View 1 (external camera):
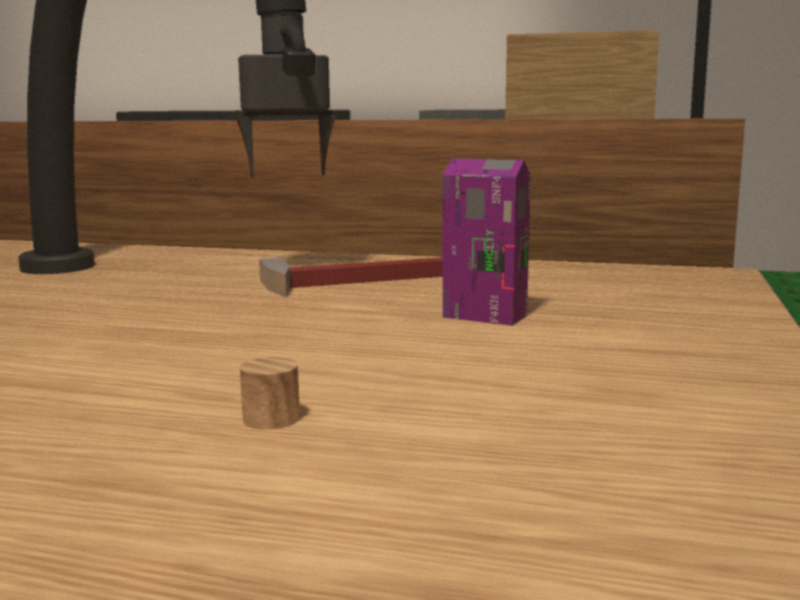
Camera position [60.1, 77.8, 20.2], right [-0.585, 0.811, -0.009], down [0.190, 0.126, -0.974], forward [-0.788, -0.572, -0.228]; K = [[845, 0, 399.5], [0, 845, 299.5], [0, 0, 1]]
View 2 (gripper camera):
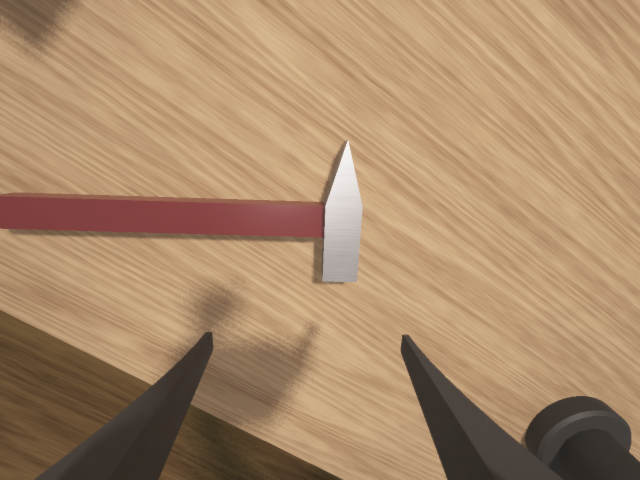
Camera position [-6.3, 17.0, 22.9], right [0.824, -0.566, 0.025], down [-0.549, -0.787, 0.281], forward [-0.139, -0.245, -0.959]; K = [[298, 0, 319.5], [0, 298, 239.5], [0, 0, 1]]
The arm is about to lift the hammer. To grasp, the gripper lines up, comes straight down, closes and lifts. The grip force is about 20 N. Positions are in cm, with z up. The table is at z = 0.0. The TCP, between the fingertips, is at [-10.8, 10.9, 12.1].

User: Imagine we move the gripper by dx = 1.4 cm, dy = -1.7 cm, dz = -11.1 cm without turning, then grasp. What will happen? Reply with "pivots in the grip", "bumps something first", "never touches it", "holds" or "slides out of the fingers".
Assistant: holds
